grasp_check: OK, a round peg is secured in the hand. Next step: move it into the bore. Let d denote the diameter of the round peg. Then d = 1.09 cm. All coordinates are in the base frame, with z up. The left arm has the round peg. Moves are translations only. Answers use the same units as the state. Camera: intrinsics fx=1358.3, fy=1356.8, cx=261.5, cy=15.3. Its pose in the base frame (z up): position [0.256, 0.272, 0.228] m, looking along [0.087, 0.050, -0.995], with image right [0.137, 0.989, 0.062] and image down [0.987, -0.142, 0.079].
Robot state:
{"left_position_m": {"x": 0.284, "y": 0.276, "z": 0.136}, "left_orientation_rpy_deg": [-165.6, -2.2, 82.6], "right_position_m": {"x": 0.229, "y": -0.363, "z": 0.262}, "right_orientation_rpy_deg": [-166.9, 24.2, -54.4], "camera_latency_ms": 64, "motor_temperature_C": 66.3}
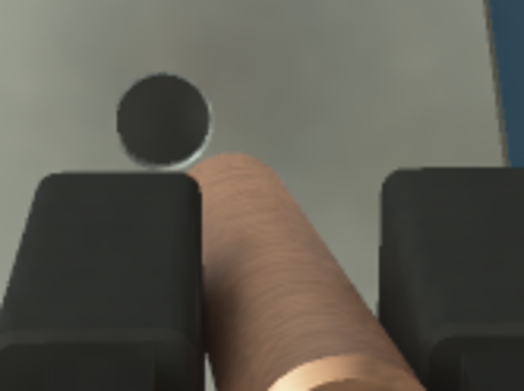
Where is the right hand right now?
{"x": 0.229, "y": -0.363, "z": 0.262}
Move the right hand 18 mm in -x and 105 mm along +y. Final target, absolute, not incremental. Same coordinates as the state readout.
{"x": 0.211, "y": -0.258, "z": 0.262}
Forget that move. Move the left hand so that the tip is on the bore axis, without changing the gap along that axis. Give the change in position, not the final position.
{"x": -0.003, "y": -0.006, "z": 0.000}
